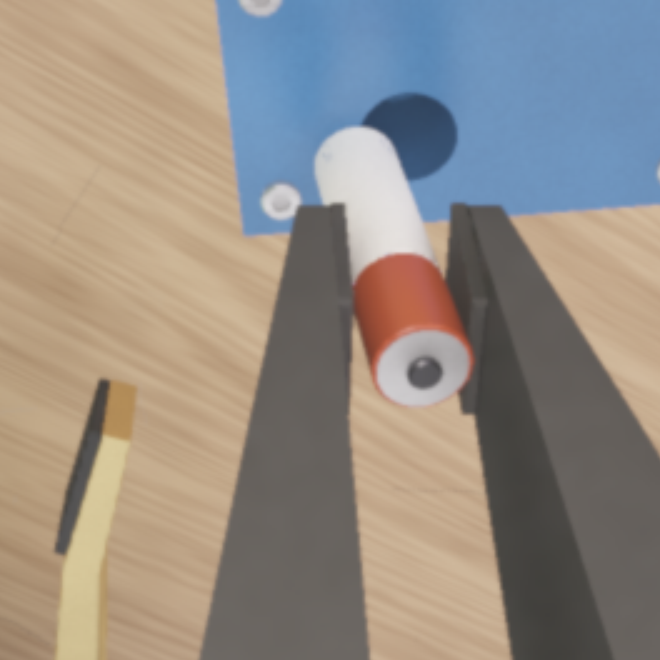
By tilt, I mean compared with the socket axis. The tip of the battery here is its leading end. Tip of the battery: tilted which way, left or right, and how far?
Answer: 6° to the left
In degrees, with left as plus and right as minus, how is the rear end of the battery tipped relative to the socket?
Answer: -6°
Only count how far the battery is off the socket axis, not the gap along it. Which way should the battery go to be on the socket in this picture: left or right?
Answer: right
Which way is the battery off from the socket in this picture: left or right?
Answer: left
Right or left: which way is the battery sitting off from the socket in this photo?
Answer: left
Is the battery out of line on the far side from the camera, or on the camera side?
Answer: On the far side from the camera, 2 mm.
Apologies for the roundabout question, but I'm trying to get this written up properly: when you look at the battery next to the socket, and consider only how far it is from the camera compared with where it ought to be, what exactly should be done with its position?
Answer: Move it closer to the camera
